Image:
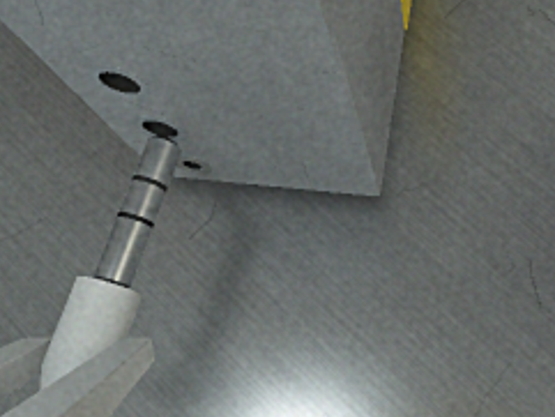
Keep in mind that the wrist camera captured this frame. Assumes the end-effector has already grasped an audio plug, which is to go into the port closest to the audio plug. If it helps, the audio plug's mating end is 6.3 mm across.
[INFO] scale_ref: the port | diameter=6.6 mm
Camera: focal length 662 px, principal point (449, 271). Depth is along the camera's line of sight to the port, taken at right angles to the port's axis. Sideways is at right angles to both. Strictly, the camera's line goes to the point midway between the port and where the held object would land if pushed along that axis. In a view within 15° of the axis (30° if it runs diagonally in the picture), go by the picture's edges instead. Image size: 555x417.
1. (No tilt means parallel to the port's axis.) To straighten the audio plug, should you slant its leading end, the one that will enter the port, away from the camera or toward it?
away
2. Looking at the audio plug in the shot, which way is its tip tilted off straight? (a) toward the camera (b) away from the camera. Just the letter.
a
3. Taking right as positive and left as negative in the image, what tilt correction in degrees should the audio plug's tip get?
-6°
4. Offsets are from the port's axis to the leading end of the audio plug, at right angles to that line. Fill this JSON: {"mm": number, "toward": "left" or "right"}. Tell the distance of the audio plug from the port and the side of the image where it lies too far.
{"mm": 2, "toward": "right"}
